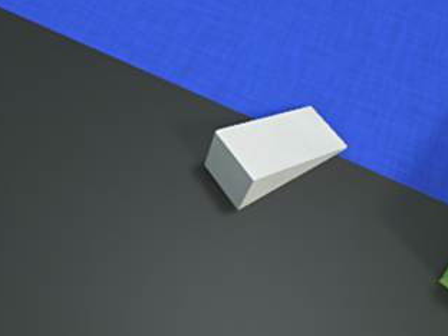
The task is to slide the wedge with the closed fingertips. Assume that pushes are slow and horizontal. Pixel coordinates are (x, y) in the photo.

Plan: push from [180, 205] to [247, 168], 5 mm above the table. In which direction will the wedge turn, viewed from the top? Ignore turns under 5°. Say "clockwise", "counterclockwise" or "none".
none
